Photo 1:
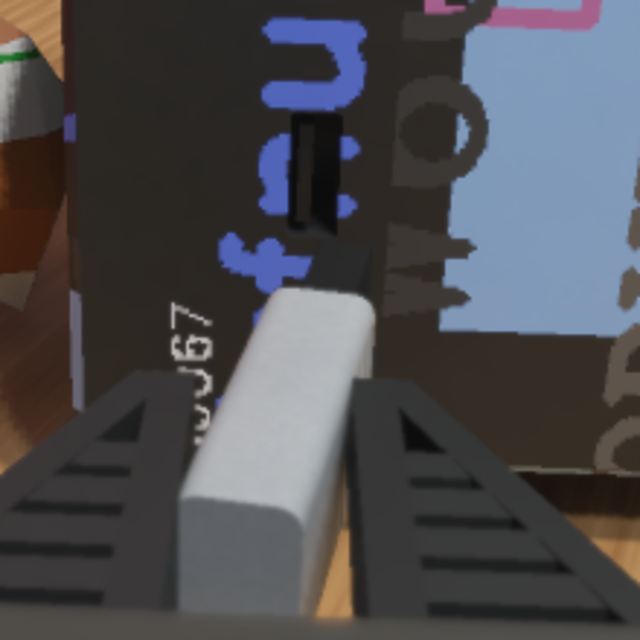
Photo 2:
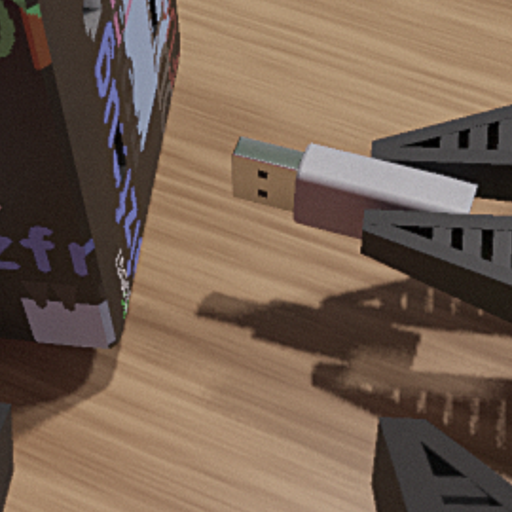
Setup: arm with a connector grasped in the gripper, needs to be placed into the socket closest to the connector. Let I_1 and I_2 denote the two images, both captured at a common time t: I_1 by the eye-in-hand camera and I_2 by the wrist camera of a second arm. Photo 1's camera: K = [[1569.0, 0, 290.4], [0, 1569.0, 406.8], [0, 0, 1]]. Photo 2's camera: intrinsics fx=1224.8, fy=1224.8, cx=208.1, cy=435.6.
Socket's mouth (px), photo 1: (314, 176)
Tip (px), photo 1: (343, 306)
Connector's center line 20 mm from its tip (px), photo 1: (300, 422)
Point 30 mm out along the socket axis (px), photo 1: (316, 306)
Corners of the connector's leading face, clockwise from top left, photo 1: (320, 238), (373, 243), (365, 371), (314, 365)
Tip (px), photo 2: (236, 166)
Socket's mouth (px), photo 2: (120, 153)
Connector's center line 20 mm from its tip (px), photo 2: (343, 194)
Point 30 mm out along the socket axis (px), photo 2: (289, 166)
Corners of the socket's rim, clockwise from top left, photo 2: (118, 118), (126, 165), (121, 186), (113, 140)
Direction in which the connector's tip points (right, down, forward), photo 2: [-0.95, -0.28, 0.16]
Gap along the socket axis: 20.2 mm
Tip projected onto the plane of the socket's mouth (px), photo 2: (125, 158)
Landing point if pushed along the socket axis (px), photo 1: (338, 219)

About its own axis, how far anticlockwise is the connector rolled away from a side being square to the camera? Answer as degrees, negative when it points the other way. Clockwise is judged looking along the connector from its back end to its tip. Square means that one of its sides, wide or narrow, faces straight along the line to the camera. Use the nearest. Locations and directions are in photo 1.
15

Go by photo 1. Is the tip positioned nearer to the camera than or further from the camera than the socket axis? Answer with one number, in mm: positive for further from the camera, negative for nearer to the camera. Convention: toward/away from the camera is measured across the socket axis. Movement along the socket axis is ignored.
4.5

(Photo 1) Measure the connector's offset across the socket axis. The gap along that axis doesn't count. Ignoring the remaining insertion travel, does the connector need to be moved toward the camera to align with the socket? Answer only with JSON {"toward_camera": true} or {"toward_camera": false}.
{"toward_camera": true}

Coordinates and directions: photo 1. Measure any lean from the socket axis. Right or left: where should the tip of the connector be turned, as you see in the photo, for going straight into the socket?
left

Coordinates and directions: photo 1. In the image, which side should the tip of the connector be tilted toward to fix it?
Left

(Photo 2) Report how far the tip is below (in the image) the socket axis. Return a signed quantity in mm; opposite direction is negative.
0.8

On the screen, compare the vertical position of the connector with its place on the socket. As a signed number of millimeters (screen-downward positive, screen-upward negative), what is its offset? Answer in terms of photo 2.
+0.8 mm
